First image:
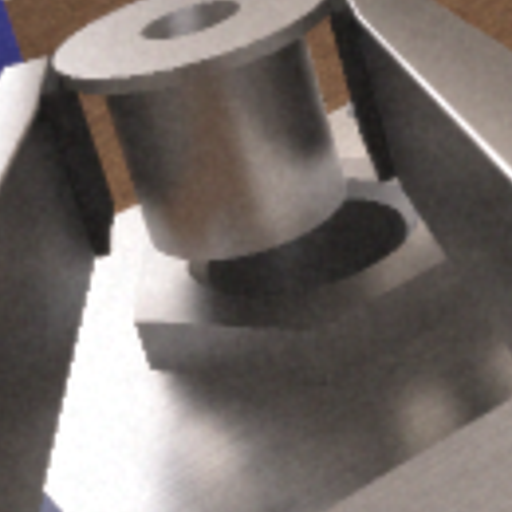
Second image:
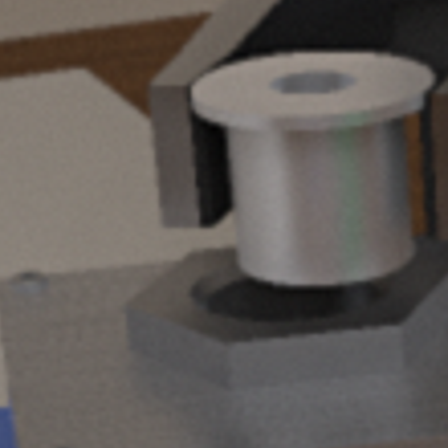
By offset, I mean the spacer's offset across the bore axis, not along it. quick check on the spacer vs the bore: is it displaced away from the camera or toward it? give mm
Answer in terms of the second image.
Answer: toward the camera, 2.1 mm
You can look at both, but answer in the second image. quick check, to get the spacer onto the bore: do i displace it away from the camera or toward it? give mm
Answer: away from the camera, 2.1 mm
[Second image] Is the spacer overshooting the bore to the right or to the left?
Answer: right
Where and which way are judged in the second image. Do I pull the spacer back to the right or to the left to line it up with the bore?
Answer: left
